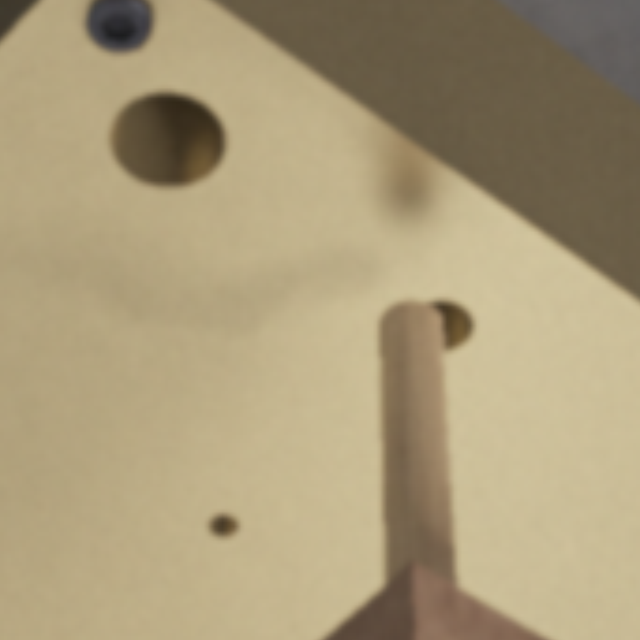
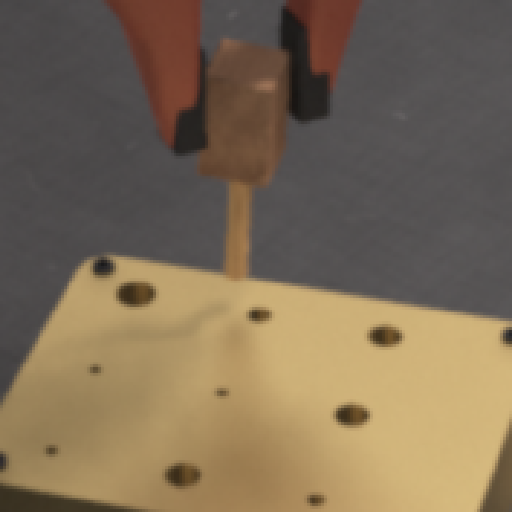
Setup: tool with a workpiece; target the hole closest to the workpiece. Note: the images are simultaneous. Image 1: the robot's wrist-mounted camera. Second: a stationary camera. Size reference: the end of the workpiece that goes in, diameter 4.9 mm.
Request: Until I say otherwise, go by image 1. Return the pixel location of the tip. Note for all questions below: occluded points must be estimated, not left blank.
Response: (409, 318)

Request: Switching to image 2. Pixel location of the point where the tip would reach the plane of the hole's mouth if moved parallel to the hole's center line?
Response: (235, 300)

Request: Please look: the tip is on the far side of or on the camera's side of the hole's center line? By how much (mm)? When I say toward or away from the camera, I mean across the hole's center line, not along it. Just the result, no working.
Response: Far side, 5.2 mm

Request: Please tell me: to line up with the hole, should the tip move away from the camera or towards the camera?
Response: Towards

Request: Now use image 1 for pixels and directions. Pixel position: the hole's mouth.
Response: (441, 326)

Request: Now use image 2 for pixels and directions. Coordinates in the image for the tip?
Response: (235, 275)

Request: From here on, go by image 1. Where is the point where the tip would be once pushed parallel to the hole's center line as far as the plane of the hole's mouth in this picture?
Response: (410, 258)

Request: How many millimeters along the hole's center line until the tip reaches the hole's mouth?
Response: 6.8 mm

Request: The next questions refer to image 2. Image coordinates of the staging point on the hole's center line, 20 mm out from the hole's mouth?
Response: (259, 240)

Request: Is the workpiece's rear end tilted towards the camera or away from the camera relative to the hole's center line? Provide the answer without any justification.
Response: Towards

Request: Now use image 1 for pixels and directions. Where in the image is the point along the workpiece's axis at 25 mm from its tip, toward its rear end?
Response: (421, 600)

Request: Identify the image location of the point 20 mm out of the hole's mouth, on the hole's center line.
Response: (444, 522)

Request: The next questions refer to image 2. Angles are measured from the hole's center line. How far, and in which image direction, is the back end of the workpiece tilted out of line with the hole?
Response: 3° to the right

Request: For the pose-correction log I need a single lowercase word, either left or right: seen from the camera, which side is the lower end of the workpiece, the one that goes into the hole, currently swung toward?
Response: left

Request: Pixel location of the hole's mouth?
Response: (259, 314)

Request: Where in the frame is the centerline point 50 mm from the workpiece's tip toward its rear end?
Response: (245, 85)

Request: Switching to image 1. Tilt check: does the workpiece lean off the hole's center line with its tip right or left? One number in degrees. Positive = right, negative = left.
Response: -2

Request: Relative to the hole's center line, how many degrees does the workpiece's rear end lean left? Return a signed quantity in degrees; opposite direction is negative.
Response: -2
